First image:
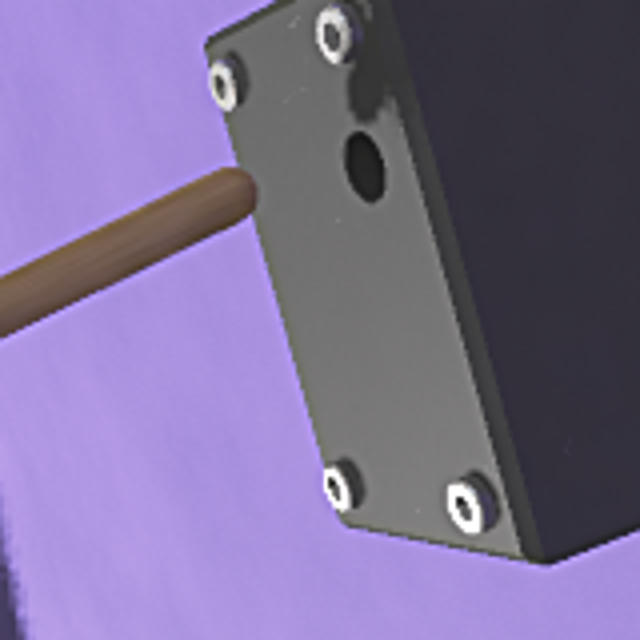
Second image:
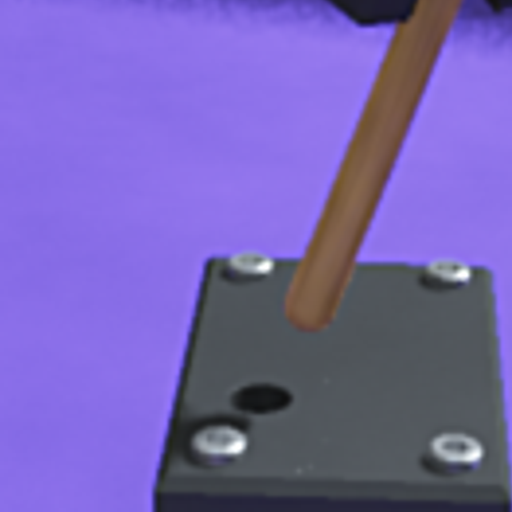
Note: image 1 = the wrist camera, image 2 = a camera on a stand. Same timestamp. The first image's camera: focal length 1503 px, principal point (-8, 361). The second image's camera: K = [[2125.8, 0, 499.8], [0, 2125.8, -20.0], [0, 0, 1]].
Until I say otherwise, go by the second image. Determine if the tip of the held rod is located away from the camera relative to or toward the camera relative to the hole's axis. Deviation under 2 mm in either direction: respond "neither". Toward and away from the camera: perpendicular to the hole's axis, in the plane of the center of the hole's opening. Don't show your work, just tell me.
neither
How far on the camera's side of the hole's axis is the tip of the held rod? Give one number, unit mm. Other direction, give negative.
2
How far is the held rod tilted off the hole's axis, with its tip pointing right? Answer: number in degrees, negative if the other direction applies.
-20
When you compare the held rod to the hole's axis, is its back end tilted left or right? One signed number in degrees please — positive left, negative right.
-20
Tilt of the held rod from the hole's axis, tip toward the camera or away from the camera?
toward
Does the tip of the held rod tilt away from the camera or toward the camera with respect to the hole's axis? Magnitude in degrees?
toward, 10 degrees
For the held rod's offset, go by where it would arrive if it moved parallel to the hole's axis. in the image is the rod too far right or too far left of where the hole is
too far right
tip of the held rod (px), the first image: (255, 182)
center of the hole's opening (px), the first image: (364, 167)
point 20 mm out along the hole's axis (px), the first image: (154, 230)
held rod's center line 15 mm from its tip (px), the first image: (98, 259)
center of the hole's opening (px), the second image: (259, 398)
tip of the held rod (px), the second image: (300, 329)
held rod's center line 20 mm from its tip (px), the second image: (376, 141)
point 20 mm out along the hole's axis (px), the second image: (265, 210)
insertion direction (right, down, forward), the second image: [-0.06, 0.96, 0.28]
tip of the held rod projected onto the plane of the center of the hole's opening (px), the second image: (298, 405)
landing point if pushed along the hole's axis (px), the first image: (337, 158)
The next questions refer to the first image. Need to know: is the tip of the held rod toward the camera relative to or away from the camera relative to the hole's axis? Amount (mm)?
away, 4 mm
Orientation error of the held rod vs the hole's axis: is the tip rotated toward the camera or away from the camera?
toward
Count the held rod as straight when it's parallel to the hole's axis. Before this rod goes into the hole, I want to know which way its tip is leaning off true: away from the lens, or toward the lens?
Toward the lens
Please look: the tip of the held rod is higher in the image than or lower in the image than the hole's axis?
higher
